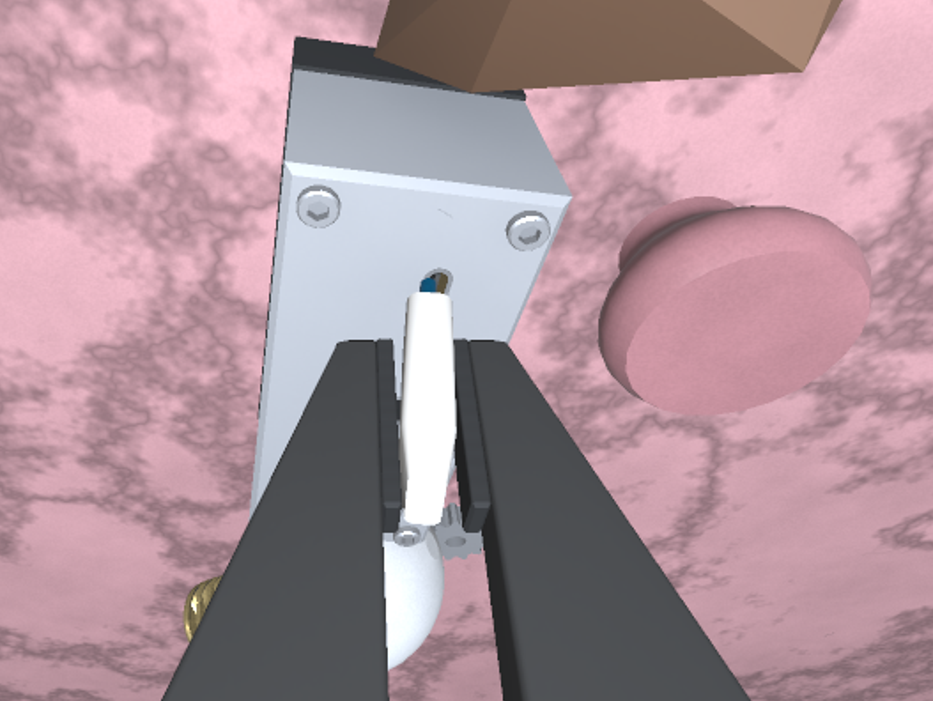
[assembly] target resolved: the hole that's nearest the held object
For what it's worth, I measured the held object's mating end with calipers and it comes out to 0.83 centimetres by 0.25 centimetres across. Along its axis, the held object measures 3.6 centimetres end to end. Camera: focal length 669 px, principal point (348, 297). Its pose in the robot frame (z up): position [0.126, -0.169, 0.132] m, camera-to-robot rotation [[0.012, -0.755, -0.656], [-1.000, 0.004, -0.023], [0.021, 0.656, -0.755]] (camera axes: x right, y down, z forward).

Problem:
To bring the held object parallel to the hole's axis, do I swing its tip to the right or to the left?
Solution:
left

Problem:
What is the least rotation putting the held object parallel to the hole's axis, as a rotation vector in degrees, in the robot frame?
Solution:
[7, 0, 0]

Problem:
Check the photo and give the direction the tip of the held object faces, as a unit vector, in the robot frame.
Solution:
[0.01, -0.11, -0.99]

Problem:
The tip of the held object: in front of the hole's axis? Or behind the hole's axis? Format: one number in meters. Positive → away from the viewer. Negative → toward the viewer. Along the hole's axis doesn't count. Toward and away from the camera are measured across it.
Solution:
-0.0021

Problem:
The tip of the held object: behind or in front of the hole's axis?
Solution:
in front

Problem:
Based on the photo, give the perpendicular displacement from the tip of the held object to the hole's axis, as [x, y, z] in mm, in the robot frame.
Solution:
[-1.8, -1.7, 0.0]

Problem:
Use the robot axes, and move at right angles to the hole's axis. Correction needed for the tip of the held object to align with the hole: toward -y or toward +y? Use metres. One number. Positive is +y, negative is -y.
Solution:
-0.0017

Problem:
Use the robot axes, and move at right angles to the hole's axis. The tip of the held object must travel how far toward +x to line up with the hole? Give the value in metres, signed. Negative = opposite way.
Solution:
-0.0018

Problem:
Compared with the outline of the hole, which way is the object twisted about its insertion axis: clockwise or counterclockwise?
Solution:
It's twisted counterclockwise.

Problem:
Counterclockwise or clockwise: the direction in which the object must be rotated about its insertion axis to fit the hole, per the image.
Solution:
clockwise

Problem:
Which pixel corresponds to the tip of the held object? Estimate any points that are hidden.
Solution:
(426, 297)

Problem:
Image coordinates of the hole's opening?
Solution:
(434, 293)

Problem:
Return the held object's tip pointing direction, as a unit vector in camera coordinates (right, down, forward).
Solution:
[0.09, -0.66, 0.75]

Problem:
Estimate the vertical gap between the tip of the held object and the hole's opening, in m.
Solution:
0.0029

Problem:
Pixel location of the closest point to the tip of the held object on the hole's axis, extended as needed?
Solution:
(436, 305)

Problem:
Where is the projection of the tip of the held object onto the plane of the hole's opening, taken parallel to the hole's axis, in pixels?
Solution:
(424, 285)

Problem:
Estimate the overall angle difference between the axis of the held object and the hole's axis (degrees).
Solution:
7
